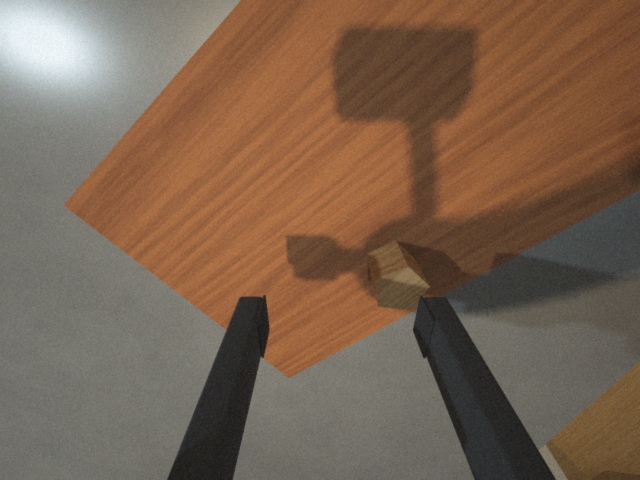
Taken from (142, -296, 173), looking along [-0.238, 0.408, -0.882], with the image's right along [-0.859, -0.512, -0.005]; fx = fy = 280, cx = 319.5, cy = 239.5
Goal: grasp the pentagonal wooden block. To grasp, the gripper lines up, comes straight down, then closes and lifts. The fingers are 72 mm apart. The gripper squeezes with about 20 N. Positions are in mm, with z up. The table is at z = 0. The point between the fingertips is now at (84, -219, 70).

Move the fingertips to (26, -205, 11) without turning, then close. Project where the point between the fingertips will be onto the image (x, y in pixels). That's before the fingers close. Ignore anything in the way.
(392, 300)

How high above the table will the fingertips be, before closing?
11 mm

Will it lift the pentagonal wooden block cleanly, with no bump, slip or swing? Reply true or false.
false

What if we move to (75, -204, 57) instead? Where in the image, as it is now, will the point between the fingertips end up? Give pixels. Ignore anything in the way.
(339, 321)

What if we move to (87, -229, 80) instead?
(350, 311)
